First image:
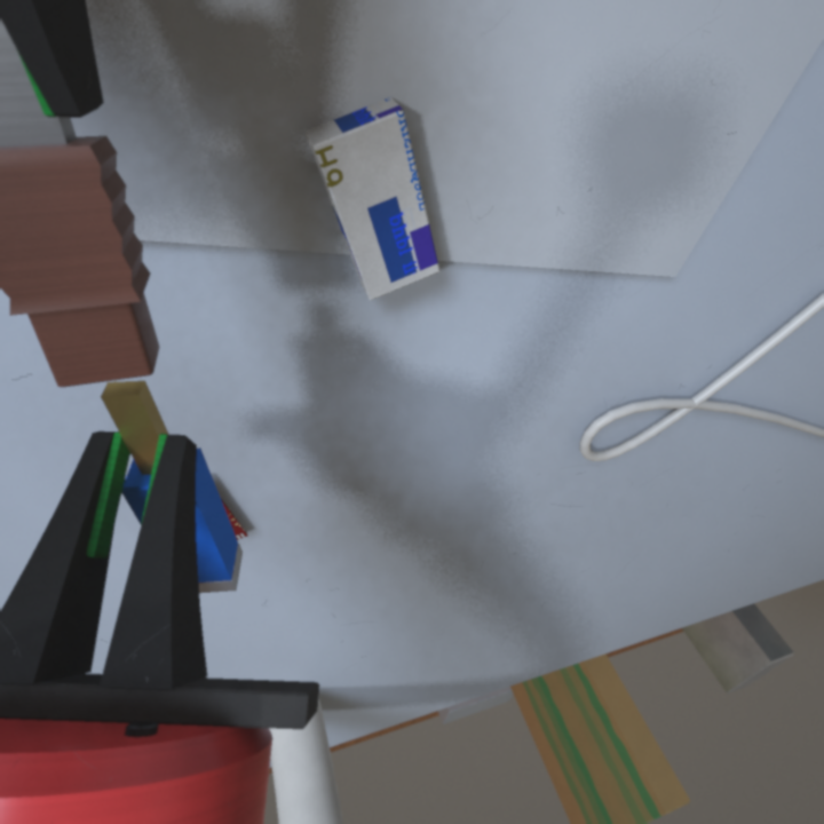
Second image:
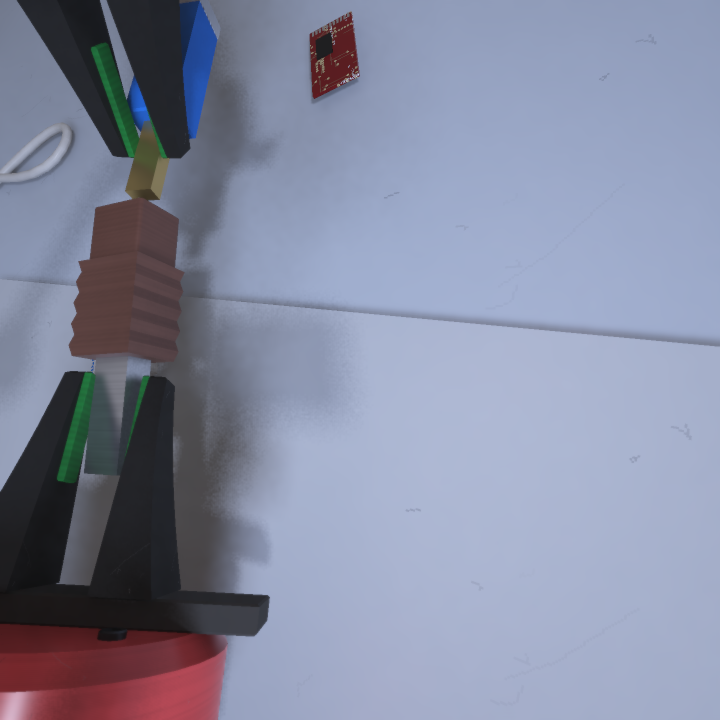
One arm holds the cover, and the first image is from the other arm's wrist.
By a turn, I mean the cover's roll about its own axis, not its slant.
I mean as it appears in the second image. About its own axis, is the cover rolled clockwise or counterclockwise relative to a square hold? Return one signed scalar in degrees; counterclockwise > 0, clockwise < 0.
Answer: 24.3
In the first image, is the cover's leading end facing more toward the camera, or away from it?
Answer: Away
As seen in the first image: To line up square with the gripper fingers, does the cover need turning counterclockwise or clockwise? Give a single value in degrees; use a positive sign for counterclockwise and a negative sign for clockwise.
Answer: -24.3
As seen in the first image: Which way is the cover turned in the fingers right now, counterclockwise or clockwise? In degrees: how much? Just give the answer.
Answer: 24.3 degrees counterclockwise
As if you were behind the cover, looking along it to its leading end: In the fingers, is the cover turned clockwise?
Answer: No
